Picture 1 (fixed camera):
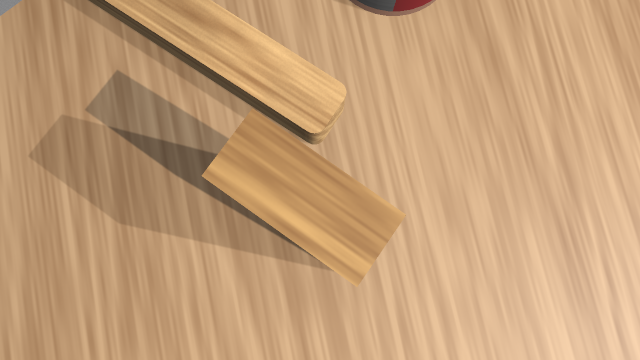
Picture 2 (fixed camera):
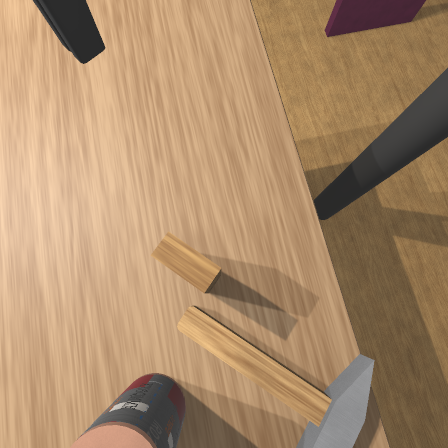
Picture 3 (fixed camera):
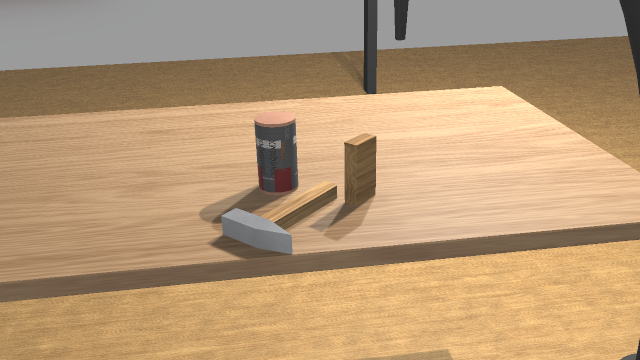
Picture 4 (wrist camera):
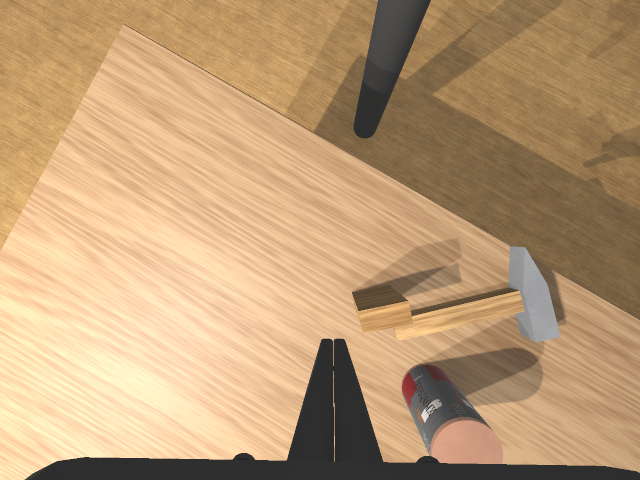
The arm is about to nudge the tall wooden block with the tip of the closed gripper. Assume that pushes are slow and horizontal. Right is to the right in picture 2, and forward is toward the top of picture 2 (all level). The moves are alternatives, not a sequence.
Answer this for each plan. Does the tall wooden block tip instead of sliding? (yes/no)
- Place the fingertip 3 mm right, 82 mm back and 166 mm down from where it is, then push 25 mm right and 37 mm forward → yes
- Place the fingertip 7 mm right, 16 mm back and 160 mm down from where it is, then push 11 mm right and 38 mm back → yes
